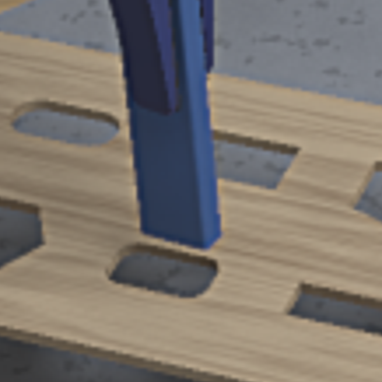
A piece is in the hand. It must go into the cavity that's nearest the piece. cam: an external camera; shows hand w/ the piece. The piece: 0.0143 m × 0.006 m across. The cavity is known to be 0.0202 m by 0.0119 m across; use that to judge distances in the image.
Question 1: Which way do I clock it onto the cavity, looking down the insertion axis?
Counterclockwise
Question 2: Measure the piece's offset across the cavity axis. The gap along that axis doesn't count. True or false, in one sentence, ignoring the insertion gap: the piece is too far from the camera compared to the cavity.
False, it is not too far from the camera.
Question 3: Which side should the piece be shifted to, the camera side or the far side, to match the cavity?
The far side, 2 mm.
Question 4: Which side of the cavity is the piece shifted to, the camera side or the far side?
The camera side, 2 mm.
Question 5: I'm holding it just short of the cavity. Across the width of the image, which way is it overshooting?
To the right.
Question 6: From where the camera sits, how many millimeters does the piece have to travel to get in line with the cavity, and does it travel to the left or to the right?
4 mm, to the left
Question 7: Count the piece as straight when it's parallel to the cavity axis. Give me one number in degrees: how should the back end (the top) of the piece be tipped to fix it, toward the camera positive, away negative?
+6.9°
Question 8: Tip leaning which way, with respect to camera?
Toward the camera.
